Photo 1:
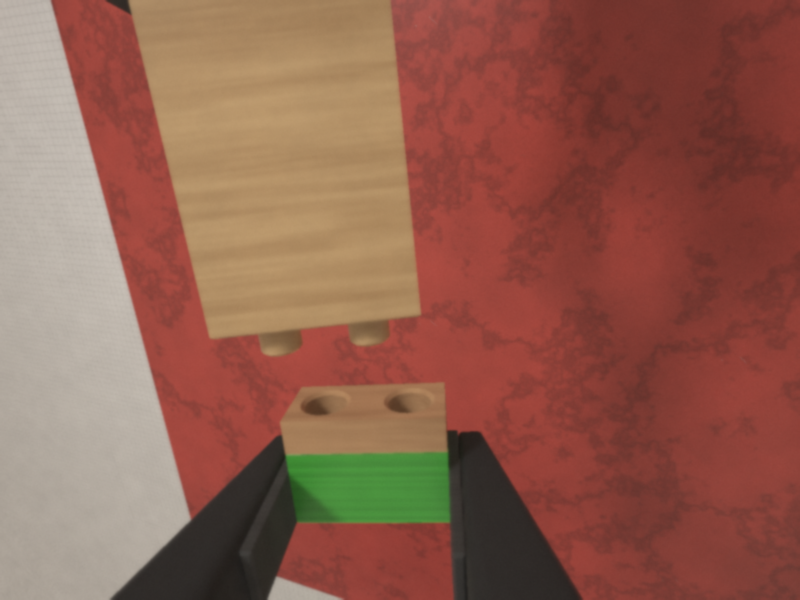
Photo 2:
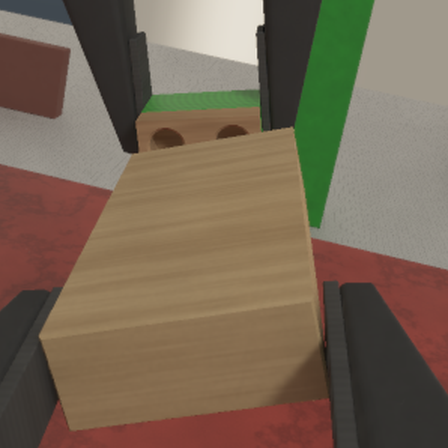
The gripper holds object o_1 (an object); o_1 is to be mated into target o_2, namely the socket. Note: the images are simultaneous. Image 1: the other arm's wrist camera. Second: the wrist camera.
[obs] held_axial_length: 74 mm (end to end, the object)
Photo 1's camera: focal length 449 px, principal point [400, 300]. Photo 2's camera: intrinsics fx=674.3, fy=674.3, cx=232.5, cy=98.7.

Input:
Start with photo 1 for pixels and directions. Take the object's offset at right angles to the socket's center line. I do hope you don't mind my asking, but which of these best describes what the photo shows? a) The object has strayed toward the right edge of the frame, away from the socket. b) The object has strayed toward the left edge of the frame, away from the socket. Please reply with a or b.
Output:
b
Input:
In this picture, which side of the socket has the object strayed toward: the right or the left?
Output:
It has strayed toward the left.
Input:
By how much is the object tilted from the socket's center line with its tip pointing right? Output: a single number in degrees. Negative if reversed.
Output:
+2
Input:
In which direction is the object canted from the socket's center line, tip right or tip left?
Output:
right
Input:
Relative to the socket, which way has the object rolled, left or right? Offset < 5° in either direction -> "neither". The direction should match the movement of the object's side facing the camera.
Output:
right
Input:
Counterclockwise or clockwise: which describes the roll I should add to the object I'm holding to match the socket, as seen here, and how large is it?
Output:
Clockwise, 7°.
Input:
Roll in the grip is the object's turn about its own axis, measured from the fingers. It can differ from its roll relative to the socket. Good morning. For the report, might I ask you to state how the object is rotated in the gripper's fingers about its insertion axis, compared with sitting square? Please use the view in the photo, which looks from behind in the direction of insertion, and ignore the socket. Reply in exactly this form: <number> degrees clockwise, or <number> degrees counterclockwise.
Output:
7 degrees counterclockwise
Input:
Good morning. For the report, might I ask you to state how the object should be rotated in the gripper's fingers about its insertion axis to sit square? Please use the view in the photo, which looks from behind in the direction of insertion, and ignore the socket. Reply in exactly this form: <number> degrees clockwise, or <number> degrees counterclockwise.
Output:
7 degrees clockwise
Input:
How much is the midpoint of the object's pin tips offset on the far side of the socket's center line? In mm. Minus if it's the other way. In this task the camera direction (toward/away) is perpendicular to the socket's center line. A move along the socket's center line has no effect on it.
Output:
+1.3
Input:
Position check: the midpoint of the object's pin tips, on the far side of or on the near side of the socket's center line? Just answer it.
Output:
far side
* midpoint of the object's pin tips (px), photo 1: [326, 344]
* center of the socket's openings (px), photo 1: [367, 401]
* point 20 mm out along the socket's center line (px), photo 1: [356, 308]
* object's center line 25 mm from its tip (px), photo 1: [306, 217]
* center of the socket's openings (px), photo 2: [199, 144]
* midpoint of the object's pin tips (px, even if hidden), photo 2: [220, 161]
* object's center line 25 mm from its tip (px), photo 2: [212, 207]
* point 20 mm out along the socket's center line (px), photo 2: [188, 176]
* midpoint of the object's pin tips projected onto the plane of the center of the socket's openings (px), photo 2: [224, 142]
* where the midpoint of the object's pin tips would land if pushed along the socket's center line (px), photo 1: [334, 402]
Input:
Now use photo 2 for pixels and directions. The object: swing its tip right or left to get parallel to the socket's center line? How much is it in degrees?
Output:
1° right
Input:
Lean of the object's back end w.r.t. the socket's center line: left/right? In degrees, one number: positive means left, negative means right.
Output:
-1
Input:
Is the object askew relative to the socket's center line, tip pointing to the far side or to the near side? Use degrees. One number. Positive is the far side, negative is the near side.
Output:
+1
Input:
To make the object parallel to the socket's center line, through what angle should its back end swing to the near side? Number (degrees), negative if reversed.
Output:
-1
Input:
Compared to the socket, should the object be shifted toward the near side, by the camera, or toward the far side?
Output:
Toward the far side, 2.6 mm.
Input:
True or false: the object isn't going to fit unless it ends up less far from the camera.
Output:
False
